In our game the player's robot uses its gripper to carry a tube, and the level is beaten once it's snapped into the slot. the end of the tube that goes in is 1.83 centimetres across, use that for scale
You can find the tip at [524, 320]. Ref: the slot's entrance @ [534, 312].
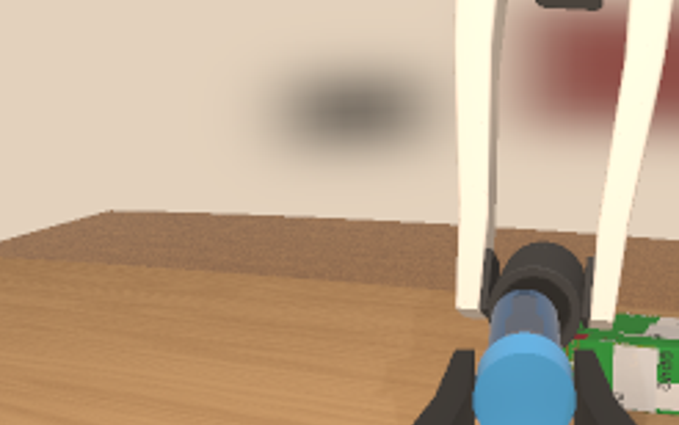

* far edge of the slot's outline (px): [523, 344]
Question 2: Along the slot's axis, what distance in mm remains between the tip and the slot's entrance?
Unclear from this far: probably 0 to 17 mm. A closer look would settle it.
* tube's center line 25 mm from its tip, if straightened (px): [514, 349]
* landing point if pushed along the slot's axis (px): [527, 312]
